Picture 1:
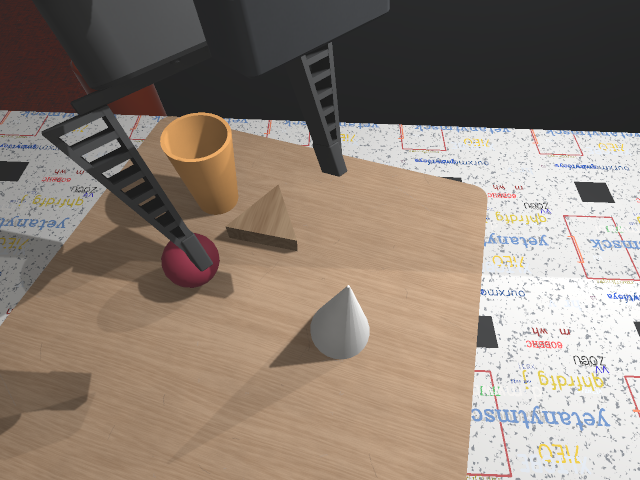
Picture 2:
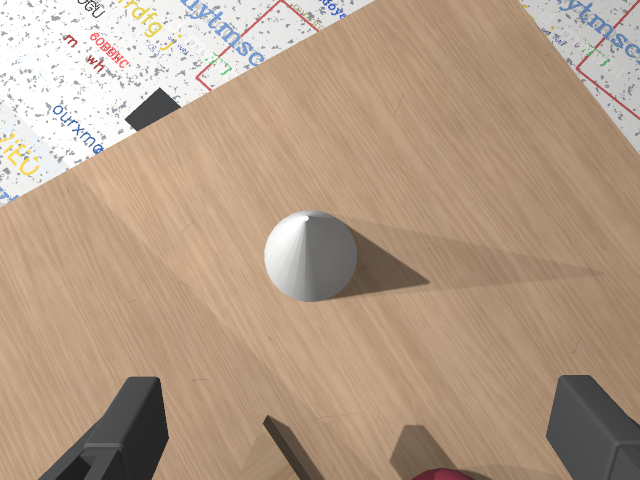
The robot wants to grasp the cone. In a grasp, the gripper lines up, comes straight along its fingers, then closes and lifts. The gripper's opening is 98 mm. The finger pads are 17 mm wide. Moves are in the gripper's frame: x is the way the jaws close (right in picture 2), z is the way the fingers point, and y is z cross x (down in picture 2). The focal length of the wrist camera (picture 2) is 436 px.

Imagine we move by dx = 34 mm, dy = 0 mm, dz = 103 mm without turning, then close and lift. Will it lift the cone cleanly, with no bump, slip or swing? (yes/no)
no

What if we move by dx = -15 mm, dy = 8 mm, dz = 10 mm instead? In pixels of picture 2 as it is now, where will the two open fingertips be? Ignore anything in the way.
[126, 407] and [476, 406]

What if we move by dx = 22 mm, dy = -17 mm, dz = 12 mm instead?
[255, 326] and [622, 325]
